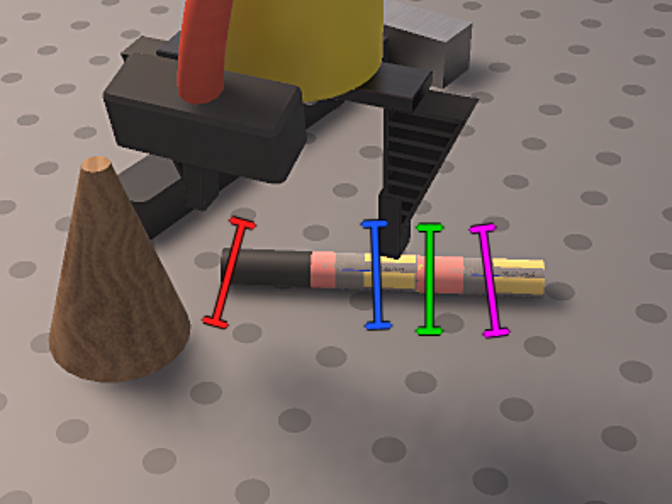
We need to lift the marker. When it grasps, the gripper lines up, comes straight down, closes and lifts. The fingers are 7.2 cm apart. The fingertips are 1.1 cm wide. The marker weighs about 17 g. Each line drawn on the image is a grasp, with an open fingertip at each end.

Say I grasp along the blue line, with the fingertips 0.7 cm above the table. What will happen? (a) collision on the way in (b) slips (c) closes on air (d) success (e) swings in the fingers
d
